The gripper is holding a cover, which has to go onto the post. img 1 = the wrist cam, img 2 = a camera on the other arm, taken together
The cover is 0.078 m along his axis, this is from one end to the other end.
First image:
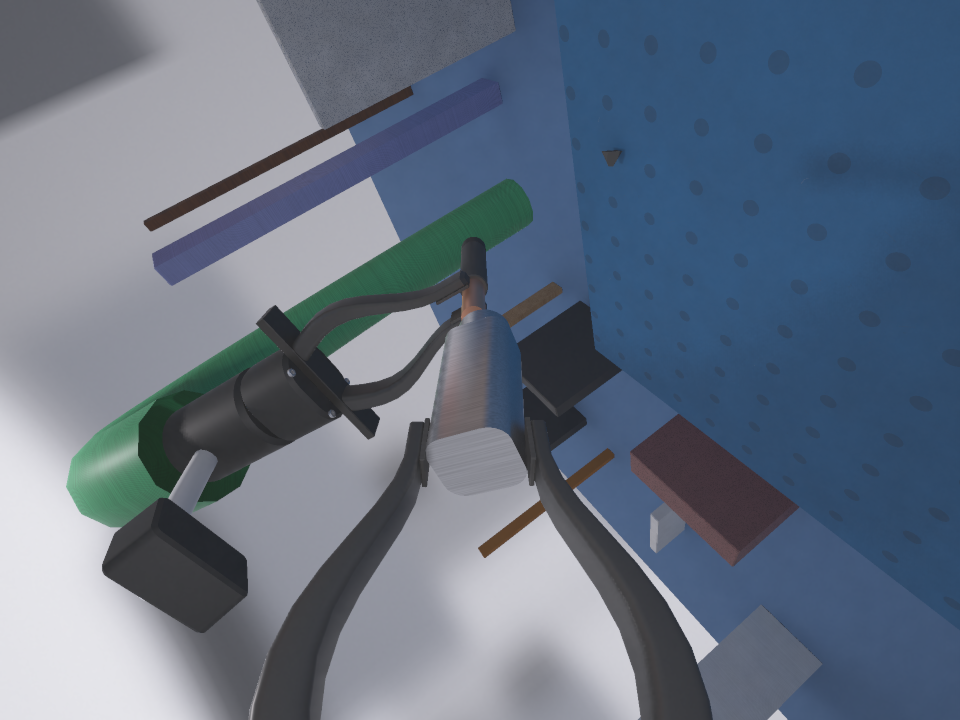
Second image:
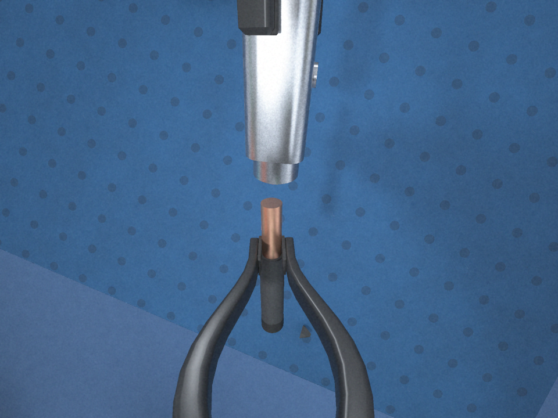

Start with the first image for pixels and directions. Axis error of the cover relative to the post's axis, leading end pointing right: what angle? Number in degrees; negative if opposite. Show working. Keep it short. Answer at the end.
Leading end at [484, 331]
50 mm back along its center line: [480, 404]
If it were straight, that would be at [487, 397]
The difference has a component of 7.2 px left
At about 2.73 px/mm, that's 7.2 / 2.73 = 2.6 mm
Its tail end leans asin(2.6 / 50) = 3° that way, so its leading end points right
Answer: 3
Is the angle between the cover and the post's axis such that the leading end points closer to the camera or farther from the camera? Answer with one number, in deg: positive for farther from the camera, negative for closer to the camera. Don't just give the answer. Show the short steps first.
Leading end at [484, 331]
50 mm back along its center line: [480, 404]
If it were straight, that would be at [487, 397]
The difference has a component of 8.0 px farther from the camera
At about 2.2 px/mm, that's 8.0 / 2.2 = 3.6 mm
Its tail end leans asin(3.6 / 50) = 4° that way, so its leading end points closer to the camera
Answer: -4
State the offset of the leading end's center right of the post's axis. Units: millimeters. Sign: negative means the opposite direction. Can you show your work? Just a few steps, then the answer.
Leading end at [484, 331], post at [473, 317]
Gap along the axis ≈ 15.5 mm
Pushed straight on, it lands at [483, 316]
Its miss has a component of 10.3 px right
Scale that way ≈ 2.07 px/mm
Offset = 10.3 / 2.07 = 5.0 mm
Answer: 5.0
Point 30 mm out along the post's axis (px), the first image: [473, 348]
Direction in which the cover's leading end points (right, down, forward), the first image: [0.04, -0.59, 0.81]
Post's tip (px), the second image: [271, 202]
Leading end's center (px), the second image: [275, 173]
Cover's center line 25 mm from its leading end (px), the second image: [277, 126]
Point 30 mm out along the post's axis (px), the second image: [271, 149]
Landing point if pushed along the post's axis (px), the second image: [275, 198]
